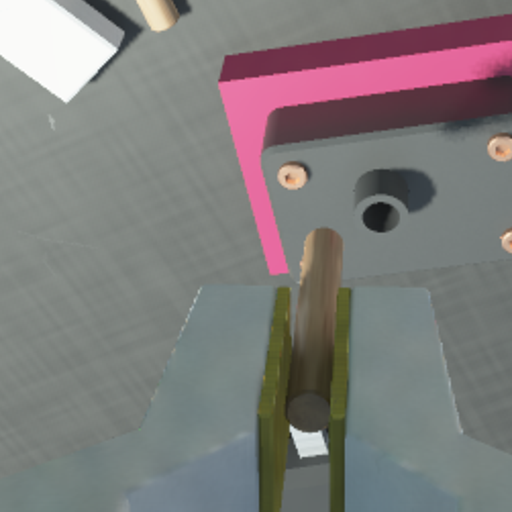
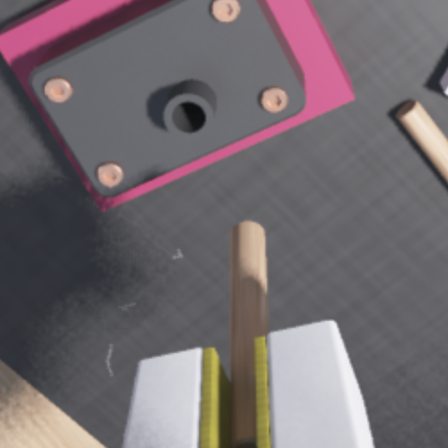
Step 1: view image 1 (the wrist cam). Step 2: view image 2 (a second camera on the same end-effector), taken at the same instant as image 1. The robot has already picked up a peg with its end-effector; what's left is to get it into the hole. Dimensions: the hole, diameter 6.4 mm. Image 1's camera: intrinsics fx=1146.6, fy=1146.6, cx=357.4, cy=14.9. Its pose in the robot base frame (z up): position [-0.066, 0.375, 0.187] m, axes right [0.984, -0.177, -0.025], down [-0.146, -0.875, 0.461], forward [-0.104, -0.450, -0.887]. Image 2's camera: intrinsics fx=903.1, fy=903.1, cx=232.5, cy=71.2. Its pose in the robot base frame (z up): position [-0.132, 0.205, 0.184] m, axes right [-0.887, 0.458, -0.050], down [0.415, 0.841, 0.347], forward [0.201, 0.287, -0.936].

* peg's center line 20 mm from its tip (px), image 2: x=249, y=326

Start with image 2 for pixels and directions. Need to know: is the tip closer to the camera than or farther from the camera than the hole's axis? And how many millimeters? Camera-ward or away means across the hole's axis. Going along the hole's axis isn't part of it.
8 mm farther

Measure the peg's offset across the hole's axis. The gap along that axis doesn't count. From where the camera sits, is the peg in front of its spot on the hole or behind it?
behind
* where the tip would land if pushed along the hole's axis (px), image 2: x=251, y=168

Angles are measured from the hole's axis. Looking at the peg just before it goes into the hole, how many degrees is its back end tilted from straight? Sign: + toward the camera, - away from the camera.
-11°

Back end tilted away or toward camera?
away
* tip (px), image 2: x=247, y=232

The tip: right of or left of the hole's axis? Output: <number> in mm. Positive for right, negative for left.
+13

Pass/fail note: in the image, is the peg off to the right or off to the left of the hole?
Off to the right
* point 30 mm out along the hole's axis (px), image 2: x=170, y=194
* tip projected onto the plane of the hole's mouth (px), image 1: x=331, y=151
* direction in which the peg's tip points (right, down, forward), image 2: [0.00, -0.53, 0.85]
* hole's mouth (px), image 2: x=188, y=117
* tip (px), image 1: x=324, y=244

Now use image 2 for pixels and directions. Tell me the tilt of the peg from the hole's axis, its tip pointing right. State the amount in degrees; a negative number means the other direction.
-4
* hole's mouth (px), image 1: x=381, y=217
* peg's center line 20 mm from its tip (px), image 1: x=317, y=315
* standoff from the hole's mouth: 24 mm
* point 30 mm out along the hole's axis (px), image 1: x=379, y=344
